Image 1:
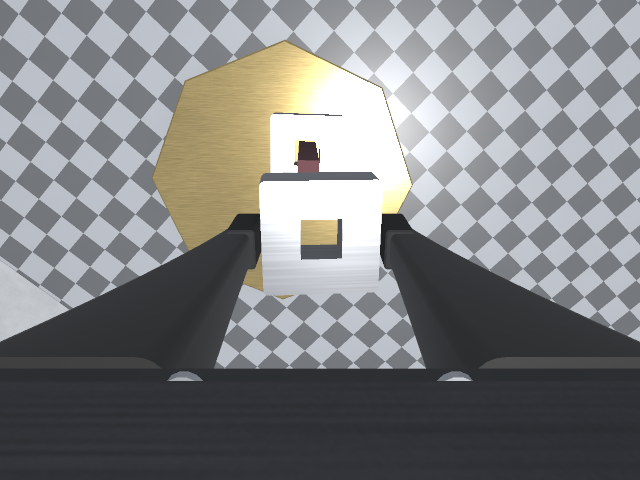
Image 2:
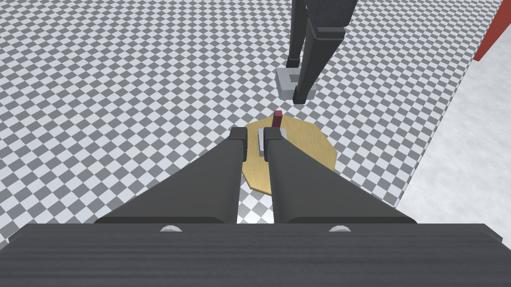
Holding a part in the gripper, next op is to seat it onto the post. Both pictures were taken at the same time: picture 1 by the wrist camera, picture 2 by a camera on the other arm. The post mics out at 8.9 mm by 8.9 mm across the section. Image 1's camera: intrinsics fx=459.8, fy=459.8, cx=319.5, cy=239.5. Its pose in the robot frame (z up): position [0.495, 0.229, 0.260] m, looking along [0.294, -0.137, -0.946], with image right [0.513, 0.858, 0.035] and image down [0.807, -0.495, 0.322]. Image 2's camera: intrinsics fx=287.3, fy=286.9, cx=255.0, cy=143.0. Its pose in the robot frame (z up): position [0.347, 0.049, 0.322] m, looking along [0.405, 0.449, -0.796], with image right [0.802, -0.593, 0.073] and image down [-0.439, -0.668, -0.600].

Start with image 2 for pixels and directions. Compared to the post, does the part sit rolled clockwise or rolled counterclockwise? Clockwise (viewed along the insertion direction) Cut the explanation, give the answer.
Counterclockwise
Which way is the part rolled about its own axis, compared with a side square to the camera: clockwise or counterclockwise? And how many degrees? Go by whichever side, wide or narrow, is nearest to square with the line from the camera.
Counterclockwise, 19°
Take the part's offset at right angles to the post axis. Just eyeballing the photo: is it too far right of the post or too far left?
It's too far right.
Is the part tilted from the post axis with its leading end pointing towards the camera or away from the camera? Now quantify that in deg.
Towards, 2°
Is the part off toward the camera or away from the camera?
away from the camera
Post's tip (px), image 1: (308,171)
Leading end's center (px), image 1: (318,226)
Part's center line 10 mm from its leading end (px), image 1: (320,235)
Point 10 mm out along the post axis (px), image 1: (308,175)
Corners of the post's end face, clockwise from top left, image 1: (297,160), (319,160), (318,182), (297,181)
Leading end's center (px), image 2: (293,88)
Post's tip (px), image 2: (278,113)
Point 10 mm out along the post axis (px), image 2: (279,107)
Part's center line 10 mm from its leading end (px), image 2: (295,81)
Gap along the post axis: 3.65 cm
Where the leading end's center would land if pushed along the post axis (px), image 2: (288,111)
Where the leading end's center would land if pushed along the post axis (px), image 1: (315,201)
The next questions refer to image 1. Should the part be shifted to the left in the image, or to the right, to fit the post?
It should be shifted to the left.
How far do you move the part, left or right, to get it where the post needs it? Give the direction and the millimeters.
2.9 mm left
